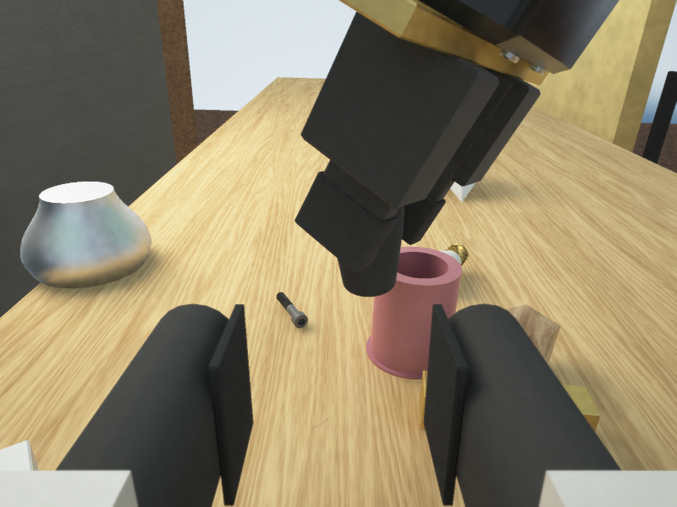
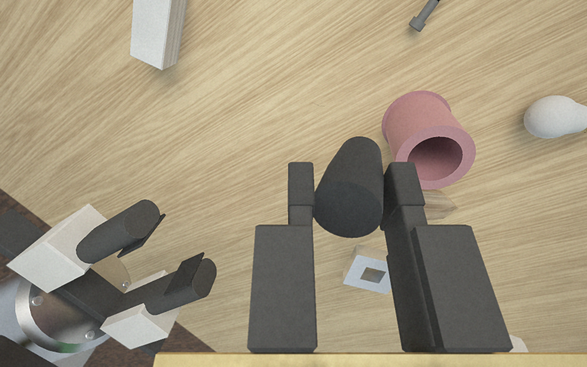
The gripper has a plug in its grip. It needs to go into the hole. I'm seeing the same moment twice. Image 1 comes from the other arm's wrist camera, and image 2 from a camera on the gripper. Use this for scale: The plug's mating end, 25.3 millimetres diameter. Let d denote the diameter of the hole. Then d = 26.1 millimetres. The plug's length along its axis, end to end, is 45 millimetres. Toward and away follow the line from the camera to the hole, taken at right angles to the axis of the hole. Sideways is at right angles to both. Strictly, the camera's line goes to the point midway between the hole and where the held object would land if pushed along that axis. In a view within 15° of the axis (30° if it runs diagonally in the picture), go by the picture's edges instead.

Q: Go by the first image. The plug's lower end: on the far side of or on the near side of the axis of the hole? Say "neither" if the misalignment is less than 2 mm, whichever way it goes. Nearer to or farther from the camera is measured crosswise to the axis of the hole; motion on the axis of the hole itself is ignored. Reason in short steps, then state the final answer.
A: The first image: tip at (369, 280), hole at (418, 264)
The second image: tip at (359, 155), hole at (434, 159)
Let g be the gap along the axis, d the offset away from the first image's camera, and s the offset to the right in the first image
s ≈ -19.4 mm
In the first image it looks -8.0 mm out along the axis: 0.9 g + 0.44 d + 0.02 s = -8.0
In the second image it looks -28.5 mm across the axis (right is positive): 0.98 d - 0.2 s = -28.5
Solving: g = 7.7 mm, d = -33.0 mm
Answer: near side
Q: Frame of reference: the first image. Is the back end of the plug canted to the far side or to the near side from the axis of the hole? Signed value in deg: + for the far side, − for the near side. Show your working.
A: If it were straight, the plug would be seen about 61° from end-on
It's seen about 53° from end-on
Its back end leans 61 - 53 = 8° to the near side, so its tip points to the far side
Answer: -8
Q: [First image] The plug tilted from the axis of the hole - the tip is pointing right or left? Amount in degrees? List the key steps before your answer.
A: Tip at (369, 280)
10 mm back along its center line: (368, 258)
If it were straight, that would be at (370, 256)
The difference has a component of 2.0 px left
At about 2.71 px/mm, that's 2.0 / 2.71 = 0.7 mm
Its back end leans asin(0.7 / 10) = 4° that way, so its tip points right
Answer: 4 degrees right
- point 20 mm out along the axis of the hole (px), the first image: (423, 222)
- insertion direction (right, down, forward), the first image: [-0.03, 0.90, 0.43]
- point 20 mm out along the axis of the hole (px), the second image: (445, 182)
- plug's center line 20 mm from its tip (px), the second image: (354, 176)
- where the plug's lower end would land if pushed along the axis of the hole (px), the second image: (359, 147)
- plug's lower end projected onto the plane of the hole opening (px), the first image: (368, 298)
